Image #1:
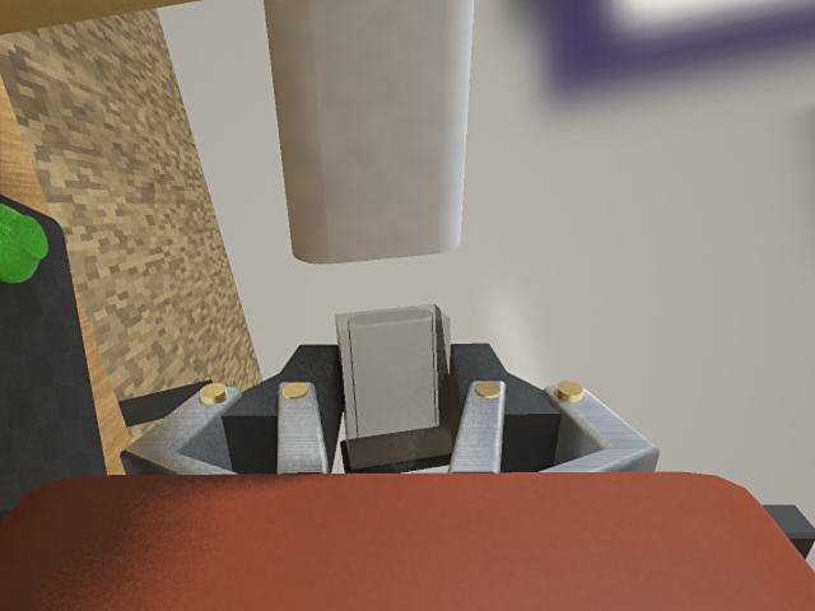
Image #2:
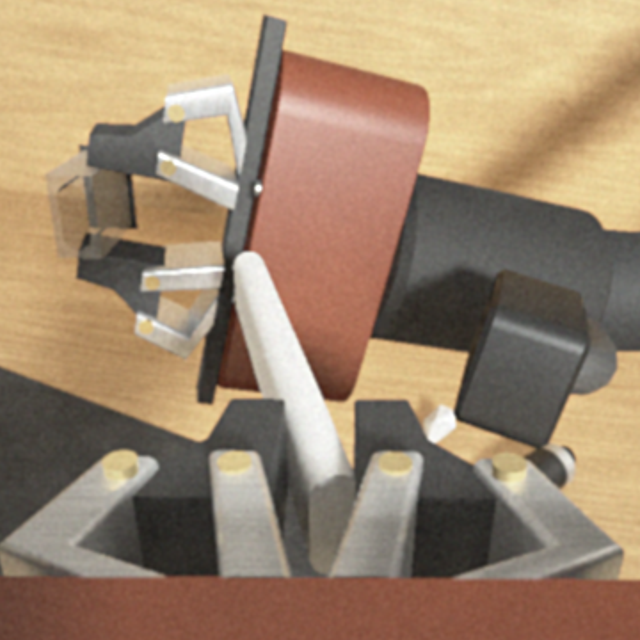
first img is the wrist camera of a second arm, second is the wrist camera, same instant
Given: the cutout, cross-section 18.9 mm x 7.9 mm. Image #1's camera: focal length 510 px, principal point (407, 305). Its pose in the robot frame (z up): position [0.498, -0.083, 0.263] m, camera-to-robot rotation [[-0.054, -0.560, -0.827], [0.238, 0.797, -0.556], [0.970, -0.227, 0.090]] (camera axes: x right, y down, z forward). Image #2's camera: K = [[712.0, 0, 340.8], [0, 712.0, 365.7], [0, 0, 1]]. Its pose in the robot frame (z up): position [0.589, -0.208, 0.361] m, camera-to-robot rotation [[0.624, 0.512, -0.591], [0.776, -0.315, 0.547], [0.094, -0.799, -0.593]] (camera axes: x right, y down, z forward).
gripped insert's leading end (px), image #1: (378, 245)
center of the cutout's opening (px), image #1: (390, 316)
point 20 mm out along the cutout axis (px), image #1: (385, 225)
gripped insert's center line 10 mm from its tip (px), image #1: (375, 152)
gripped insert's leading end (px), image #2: (250, 286)
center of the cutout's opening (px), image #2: (74, 217)
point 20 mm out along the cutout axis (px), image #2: (48, 240)
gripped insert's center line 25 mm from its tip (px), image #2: (264, 326)
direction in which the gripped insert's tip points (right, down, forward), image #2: [-0.24, -0.46, 0.85]
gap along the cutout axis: 2.37 cm
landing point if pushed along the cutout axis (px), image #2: (259, 255)
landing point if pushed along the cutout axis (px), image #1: (390, 438)
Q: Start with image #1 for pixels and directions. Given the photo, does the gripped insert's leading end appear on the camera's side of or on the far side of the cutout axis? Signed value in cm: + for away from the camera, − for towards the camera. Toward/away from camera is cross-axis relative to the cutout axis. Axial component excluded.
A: -5.22
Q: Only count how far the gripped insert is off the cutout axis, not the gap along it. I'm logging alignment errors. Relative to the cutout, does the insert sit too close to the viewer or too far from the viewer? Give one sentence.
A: It sits too close to the viewer.
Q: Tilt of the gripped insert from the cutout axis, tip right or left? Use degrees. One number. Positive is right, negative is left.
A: -2
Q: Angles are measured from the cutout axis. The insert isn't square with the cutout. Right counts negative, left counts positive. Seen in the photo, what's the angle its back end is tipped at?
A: -2°
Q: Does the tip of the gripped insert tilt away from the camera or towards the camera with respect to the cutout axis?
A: away
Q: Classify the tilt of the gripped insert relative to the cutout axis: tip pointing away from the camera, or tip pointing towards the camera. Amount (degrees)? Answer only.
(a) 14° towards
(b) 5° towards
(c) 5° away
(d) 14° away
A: d
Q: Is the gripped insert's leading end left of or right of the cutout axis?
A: left
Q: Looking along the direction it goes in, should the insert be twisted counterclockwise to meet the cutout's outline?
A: No.
